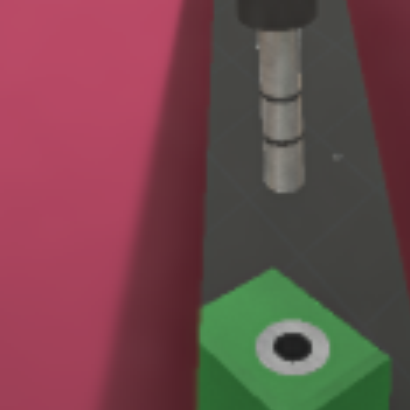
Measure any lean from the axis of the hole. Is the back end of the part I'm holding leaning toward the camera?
Yes.
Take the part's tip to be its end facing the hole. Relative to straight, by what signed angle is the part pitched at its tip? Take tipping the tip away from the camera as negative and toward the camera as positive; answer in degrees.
-4°
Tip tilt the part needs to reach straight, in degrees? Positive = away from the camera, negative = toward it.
-4°
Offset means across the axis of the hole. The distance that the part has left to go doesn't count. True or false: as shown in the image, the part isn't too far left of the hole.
False
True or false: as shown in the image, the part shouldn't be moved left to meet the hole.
True
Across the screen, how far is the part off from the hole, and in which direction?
0.9 mm to the left
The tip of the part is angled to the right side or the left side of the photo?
It is angled to the right side.
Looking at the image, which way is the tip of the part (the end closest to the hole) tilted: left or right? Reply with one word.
right
